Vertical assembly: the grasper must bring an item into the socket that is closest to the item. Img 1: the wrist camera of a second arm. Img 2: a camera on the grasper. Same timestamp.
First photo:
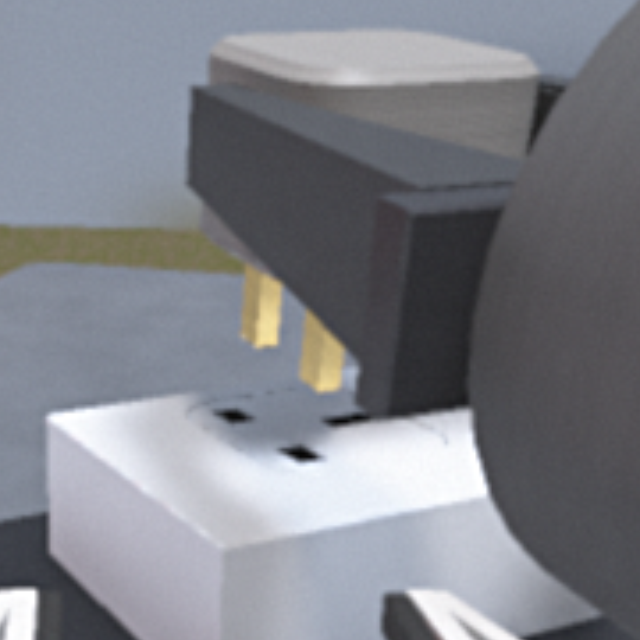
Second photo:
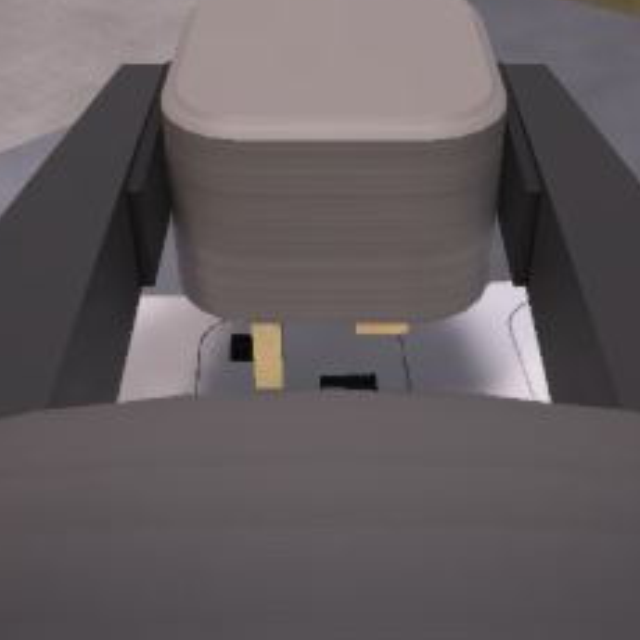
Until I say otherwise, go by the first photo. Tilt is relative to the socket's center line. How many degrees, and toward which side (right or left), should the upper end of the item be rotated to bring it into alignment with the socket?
2.4° to the left
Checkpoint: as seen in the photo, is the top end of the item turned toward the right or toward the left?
right
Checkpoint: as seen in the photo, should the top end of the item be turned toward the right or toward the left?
left
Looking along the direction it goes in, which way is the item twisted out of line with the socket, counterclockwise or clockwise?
It's twisted 4.0° clockwise out of line.
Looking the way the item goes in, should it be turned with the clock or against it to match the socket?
Against it
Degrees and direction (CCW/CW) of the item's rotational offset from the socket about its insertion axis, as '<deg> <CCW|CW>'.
4.0 CW
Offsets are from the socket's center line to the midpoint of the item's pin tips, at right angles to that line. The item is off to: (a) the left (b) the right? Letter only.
b
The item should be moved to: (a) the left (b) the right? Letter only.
a
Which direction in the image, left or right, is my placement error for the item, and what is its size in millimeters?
Right, 3.3 mm
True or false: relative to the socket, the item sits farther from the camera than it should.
True
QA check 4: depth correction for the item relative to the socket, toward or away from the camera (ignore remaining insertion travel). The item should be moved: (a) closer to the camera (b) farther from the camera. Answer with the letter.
a
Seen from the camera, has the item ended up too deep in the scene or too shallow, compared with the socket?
Too deep
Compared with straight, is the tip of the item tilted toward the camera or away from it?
The tip is tilted 3.7° away from the camera.
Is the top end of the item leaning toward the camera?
Yes
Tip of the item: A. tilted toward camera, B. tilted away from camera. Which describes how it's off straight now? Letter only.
B
